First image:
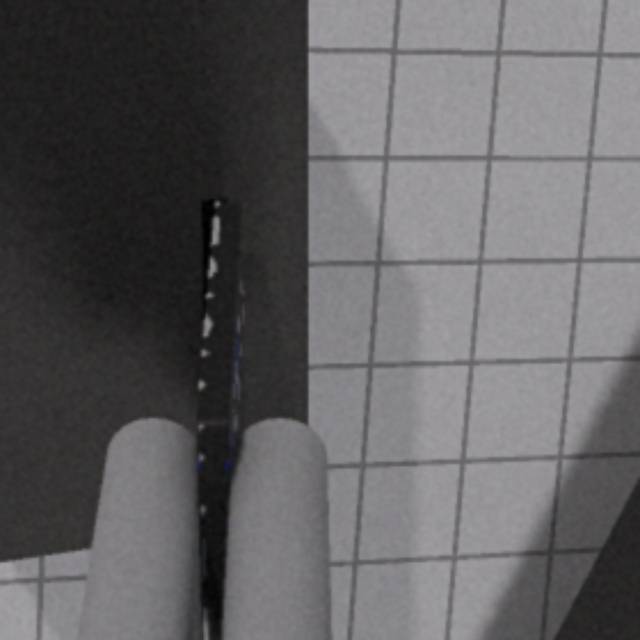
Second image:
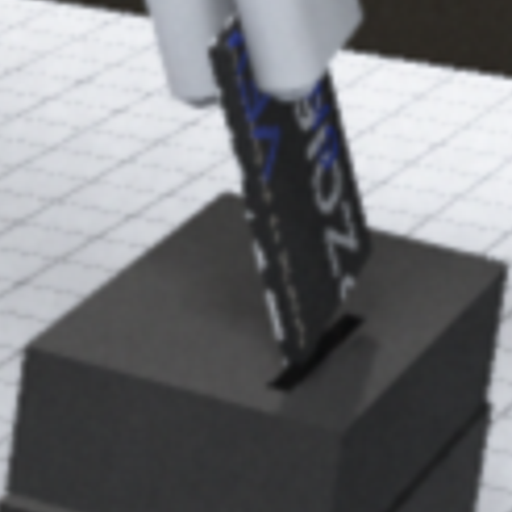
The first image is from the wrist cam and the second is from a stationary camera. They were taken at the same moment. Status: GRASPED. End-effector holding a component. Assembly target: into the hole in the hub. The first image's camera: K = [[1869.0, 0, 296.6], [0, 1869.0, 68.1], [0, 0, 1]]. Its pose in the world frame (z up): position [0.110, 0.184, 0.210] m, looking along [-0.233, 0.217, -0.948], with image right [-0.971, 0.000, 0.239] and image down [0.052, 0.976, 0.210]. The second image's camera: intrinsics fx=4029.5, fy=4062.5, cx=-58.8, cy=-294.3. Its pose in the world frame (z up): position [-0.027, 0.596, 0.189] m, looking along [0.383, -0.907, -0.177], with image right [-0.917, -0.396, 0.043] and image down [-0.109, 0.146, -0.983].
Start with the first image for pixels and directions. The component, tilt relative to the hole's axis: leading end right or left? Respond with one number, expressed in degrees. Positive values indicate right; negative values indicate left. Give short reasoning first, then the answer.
Leading end at (230,330)
30 mm back along its center line: (216,555)
If it were straight, that would be at (357,478)
The difference has a component of 133.2 px left
At about 14.05 px/mm, that's 133.2 / 14.05 = 9.5 mm
Its tail end leans asin(9.5 / 30) = 18° that way, so its leading end points right
Final answer: 18
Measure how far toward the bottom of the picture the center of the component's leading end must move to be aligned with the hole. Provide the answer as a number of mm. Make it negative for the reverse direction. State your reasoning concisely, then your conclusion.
Leading end at (230,330), hole at (216,335)
Gap along the axis ≈ 4.0 mm
Pushed straight in, it lands at (217,315)
Its miss has a component of 20.2 px toward the top of the picture
Scale that way ≈ 11.11 px/mm
Offset = 20.2 / 11.11 = 1.8 mm
Final answer: 1.8
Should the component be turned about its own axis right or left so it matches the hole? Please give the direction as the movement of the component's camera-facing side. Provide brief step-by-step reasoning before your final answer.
Across its leading end, its midline runs from (218,330) to (243,330)
Matched to the hole, that would run from (218,330) to (243,331)
So it's rolled about 2° left
Final answer: Right
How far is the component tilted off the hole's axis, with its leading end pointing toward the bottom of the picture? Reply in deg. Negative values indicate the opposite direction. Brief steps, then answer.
Leading end at (230,330)
30 mm back along its center line: (216,555)
If it were straight, that would be at (357,478)
The difference has a component of 70.4 px toward the bottom of the picture
At about 13.53 px/mm, that's 70.4 / 13.53 = 5.2 mm
Its tail end leans asin(5.2 / 30) = 10° that way, so its leading end points toward the top of the picture
Final answer: -10
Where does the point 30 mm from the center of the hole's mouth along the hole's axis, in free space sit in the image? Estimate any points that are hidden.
(336,479)
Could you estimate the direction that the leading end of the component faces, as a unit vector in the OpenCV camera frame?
[0.00, -0.38, 0.92]
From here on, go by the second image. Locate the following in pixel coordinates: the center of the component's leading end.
(330,307)
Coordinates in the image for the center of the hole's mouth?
(318,351)
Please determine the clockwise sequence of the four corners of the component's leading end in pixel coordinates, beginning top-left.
(353,253), (374,252), (305,364), (284,365)
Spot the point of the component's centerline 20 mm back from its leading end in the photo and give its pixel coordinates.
(284,114)
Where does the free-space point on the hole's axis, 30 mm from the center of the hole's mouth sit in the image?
(362,50)
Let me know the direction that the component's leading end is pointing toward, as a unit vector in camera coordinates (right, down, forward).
[0.24, 0.94, 0.24]
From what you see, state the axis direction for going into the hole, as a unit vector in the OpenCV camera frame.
[-0.12, 0.97, 0.21]
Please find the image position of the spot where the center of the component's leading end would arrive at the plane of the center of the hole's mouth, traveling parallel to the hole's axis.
(324,346)
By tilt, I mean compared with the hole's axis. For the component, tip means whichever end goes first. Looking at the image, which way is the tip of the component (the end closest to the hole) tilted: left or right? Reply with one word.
right
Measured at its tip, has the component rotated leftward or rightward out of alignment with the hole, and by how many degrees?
Rightward, 21°
